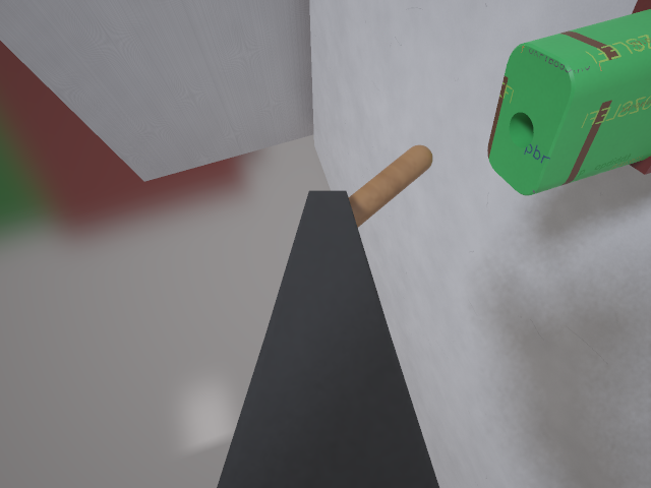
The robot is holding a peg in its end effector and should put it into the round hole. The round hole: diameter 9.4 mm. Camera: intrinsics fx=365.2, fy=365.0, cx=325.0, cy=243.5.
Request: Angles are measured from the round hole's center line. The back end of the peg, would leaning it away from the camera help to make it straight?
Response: Yes
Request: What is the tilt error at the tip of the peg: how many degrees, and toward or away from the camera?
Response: 11° away from the camera
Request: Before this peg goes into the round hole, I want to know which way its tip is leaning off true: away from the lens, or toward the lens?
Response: Away from the lens
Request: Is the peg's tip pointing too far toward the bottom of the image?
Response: No
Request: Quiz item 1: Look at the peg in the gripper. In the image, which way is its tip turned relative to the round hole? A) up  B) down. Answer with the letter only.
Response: A
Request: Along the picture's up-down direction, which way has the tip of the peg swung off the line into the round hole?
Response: Upward
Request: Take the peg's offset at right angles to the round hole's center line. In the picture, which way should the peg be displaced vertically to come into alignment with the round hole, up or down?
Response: Down
